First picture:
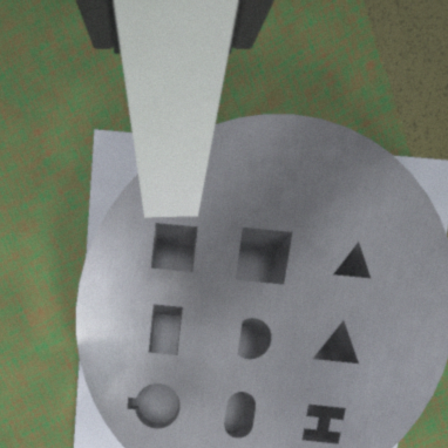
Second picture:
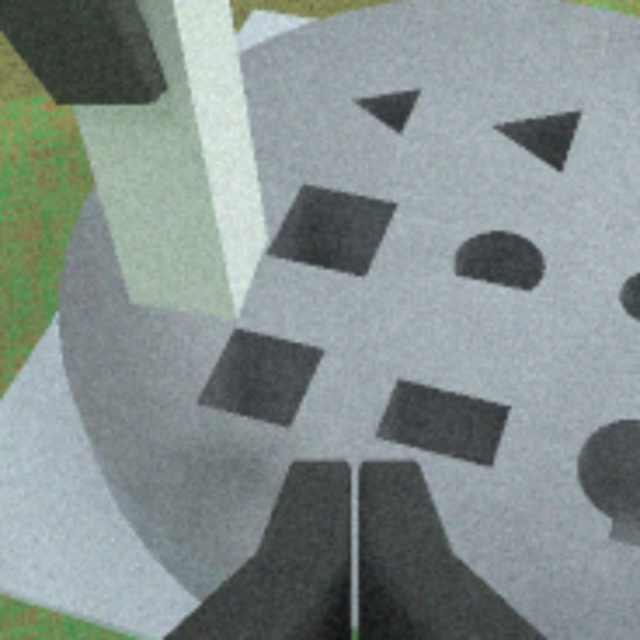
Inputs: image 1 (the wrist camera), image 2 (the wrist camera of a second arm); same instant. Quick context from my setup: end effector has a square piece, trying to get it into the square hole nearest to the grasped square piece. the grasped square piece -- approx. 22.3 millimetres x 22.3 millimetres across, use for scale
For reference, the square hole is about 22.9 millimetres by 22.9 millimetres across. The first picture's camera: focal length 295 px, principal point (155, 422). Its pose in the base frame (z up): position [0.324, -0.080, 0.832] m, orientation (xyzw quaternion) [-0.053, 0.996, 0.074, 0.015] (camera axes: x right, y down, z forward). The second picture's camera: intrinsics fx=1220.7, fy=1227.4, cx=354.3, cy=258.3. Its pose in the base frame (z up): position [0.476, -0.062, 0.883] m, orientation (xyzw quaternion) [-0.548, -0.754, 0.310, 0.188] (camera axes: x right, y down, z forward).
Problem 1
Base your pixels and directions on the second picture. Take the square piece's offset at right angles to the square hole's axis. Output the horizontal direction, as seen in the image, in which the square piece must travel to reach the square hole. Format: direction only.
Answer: right

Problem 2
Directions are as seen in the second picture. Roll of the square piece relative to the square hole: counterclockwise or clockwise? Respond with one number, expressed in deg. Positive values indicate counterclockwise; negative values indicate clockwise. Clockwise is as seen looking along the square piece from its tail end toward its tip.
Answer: 6

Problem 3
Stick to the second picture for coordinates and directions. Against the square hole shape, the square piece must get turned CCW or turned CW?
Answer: CW
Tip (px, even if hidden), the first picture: (171, 189)
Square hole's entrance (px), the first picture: (174, 247)
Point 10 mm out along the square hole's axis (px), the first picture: (174, 239)
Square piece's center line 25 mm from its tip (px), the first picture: (172, 141)
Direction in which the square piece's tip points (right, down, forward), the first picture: [0.04, -0.14, 0.99]
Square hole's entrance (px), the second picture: (261, 376)
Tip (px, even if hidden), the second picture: (201, 273)
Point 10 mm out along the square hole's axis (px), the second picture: (256, 348)
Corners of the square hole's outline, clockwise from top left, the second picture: (235, 327), (325, 349), (290, 428), (195, 403)
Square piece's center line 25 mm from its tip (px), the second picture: (182, 186)
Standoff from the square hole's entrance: 36 mm
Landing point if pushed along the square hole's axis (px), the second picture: (224, 378)
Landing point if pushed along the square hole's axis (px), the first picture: (170, 231)
